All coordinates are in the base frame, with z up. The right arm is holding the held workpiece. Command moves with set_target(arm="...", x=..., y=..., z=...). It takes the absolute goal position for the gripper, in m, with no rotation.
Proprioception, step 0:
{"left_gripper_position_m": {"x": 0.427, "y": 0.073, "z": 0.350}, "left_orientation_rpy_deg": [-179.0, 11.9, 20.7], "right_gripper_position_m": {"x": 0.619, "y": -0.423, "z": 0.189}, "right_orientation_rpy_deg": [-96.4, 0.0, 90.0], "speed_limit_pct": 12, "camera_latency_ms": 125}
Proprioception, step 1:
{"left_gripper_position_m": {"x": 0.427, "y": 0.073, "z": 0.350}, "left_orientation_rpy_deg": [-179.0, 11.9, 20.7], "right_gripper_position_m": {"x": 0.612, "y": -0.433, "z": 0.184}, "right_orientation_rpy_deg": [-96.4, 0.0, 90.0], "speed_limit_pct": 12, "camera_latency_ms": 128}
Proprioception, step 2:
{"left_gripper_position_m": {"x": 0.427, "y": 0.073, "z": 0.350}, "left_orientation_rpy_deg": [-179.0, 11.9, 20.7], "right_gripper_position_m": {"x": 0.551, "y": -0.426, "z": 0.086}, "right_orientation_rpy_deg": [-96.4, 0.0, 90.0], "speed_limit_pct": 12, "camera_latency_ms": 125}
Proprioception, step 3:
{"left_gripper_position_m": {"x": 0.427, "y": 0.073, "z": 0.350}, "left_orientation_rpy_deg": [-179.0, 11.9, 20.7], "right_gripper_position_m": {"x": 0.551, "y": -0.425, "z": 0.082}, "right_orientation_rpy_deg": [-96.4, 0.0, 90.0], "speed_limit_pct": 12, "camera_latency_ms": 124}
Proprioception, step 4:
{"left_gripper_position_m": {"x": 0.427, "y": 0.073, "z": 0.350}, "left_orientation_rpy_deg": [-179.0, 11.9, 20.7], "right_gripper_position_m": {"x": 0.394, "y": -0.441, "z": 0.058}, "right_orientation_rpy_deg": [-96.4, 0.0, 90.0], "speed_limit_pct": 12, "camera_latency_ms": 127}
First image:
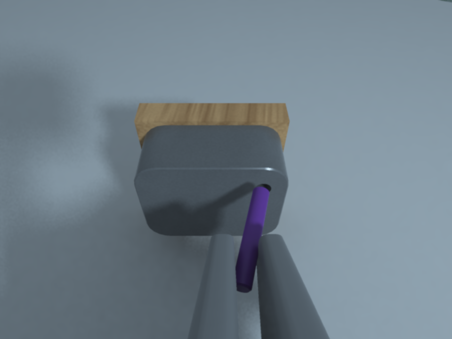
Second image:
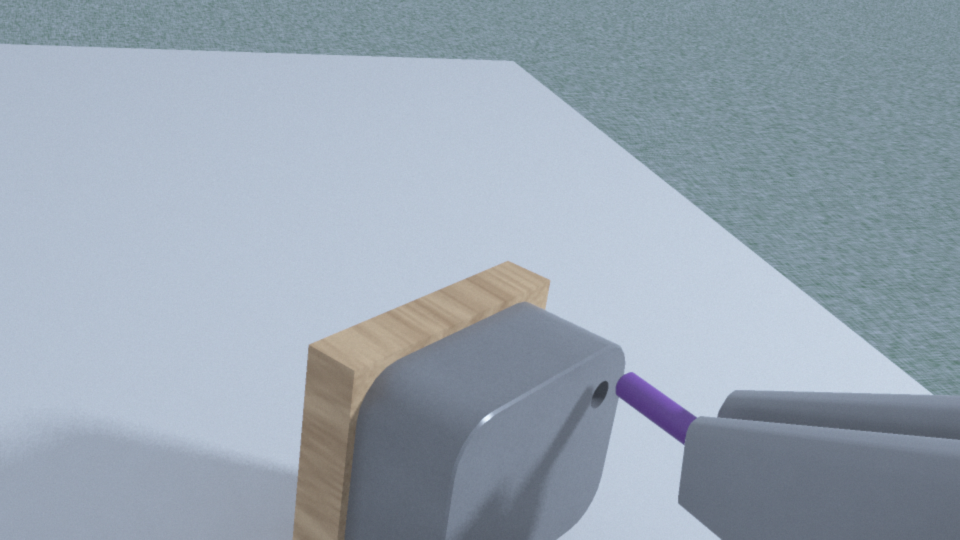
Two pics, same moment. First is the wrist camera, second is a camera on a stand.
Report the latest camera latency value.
127 ms
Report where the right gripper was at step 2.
{"x": 0.551, "y": -0.426, "z": 0.086}
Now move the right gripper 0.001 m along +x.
set_target(arm="right", x=0.395, y=-0.441, z=0.058)
